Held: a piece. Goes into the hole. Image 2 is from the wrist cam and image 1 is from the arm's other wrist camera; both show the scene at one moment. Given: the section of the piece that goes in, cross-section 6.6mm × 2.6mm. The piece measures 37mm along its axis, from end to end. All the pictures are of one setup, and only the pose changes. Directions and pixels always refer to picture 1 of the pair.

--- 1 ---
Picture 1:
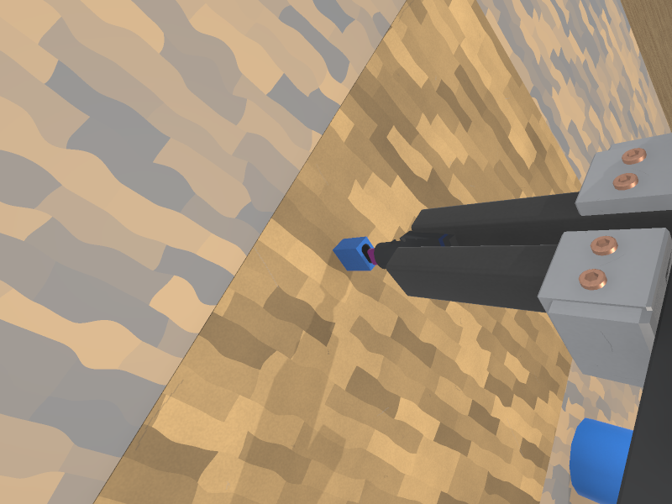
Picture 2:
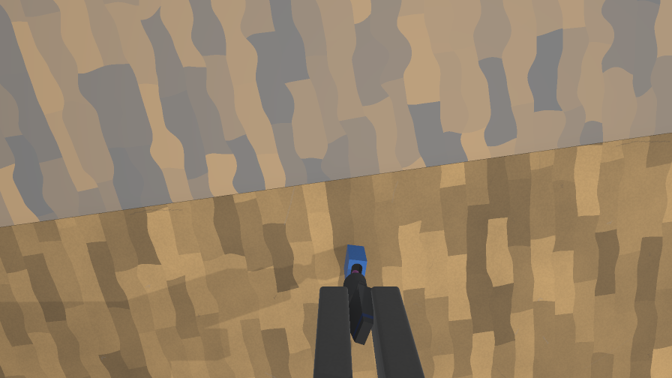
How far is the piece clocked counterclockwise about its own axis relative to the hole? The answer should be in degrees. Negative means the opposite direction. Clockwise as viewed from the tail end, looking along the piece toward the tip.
-13

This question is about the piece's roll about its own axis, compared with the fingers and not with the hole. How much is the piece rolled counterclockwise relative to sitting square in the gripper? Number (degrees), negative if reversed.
-20

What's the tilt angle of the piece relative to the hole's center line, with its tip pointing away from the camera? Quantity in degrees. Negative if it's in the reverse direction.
+1

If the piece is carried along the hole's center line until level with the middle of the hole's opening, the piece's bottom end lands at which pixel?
(368, 257)

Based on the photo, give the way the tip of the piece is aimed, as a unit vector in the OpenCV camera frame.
[-0.58, 0.08, 0.81]

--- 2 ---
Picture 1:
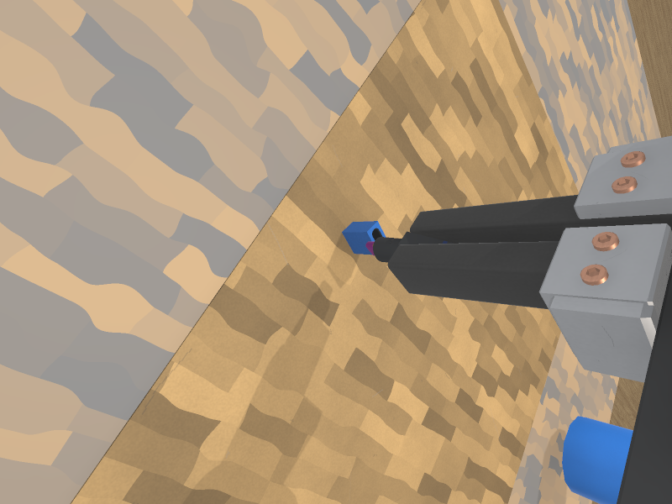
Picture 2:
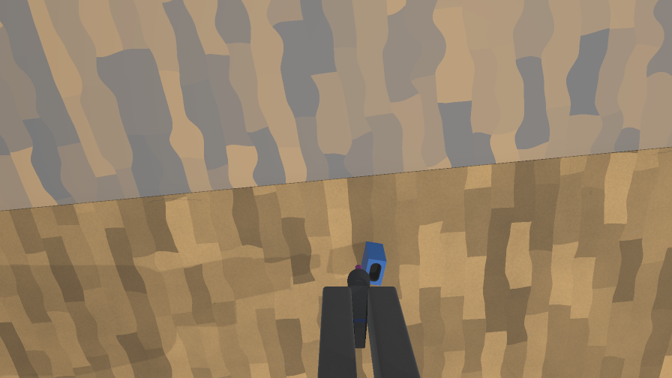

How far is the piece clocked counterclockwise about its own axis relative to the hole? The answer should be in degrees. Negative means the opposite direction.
+11

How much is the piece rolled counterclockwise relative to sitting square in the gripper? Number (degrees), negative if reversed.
+1

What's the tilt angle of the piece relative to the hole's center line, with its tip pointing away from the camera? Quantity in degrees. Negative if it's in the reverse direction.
+2

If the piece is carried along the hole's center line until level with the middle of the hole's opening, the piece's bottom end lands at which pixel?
(368, 248)

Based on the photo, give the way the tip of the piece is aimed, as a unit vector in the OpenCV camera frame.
[-0.60, -0.06, 0.79]

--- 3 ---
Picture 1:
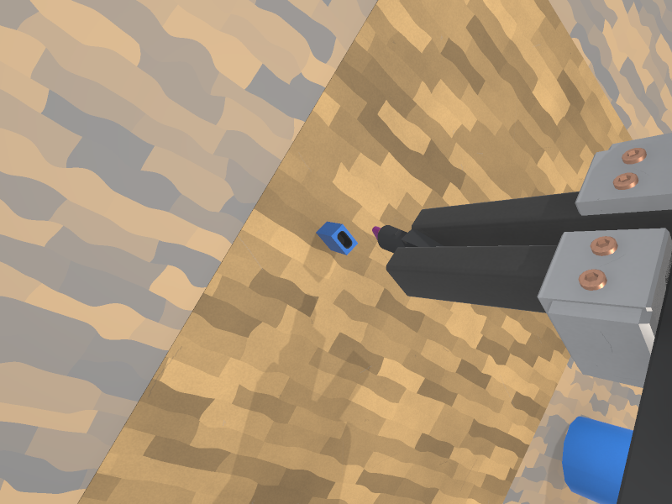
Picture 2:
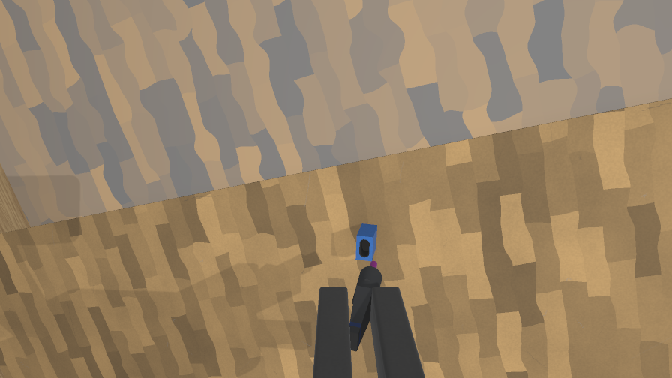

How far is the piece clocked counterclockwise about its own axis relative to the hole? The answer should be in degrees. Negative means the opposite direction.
-3

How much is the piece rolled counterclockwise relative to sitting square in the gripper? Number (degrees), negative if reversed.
-2

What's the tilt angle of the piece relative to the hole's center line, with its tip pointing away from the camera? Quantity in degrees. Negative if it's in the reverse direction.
-7

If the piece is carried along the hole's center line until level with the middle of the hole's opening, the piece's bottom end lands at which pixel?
(354, 229)

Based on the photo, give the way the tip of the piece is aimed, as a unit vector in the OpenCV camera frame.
[-0.53, -0.29, 0.80]

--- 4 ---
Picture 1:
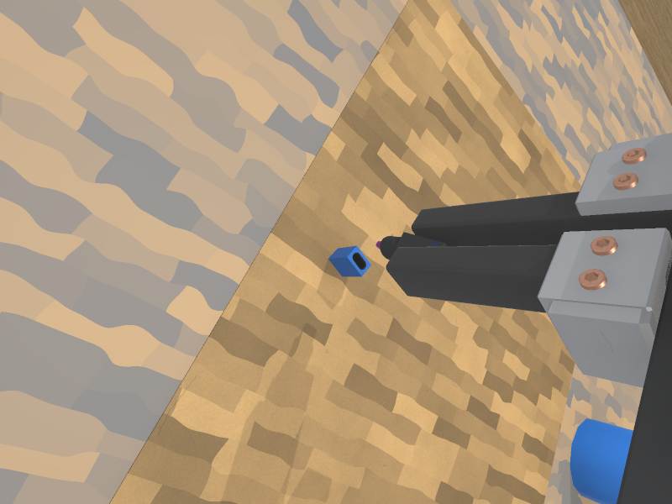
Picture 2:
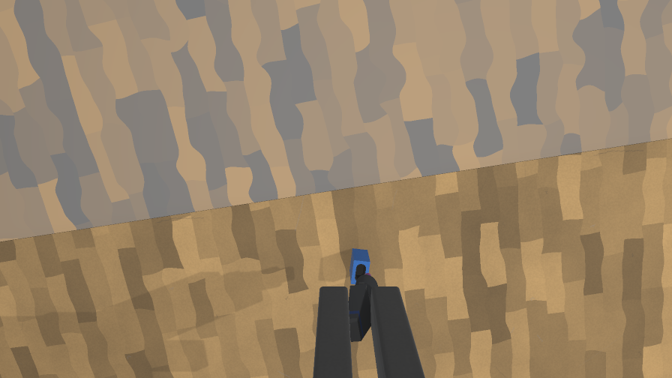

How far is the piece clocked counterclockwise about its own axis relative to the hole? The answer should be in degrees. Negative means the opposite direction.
+17

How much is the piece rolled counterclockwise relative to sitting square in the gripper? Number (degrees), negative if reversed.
+10

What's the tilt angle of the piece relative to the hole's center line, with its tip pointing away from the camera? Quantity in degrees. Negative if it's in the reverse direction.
+10

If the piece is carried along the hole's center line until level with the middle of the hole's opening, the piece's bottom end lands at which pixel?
(355, 250)

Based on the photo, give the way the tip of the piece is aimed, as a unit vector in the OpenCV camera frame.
[-0.41, -0.06, 0.91]
